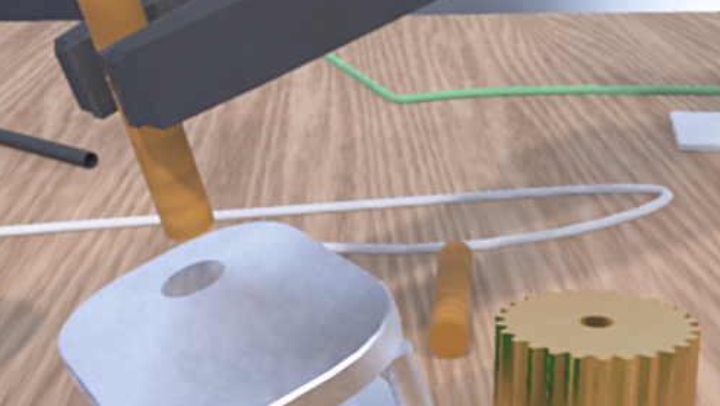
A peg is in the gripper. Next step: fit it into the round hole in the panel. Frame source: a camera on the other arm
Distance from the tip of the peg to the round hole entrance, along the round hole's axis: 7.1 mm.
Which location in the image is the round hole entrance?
[192, 278]
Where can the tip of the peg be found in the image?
[189, 225]
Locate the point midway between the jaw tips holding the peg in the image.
[98, 87]
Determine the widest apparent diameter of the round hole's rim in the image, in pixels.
69 px
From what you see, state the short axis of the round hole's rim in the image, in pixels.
28 px
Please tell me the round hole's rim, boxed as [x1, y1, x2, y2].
[160, 260, 224, 297]
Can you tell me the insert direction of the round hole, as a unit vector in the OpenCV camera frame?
[0.33, 0.83, 0.45]
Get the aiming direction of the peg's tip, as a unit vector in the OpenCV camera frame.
[0.24, 0.78, 0.58]
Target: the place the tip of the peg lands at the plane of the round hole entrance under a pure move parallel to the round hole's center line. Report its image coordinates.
[205, 262]
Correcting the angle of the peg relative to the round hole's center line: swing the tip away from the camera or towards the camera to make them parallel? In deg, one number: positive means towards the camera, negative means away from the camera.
9
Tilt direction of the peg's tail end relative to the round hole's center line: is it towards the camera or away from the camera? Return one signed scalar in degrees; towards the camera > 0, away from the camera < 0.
9
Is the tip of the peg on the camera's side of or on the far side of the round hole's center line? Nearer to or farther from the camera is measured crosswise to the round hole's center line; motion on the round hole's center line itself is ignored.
far side
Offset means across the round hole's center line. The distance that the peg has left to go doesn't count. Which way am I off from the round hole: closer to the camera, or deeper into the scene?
Deeper into the scene.
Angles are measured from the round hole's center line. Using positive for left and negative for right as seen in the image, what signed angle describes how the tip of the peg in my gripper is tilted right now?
3°
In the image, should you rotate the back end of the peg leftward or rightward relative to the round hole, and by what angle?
Leftward, 3°
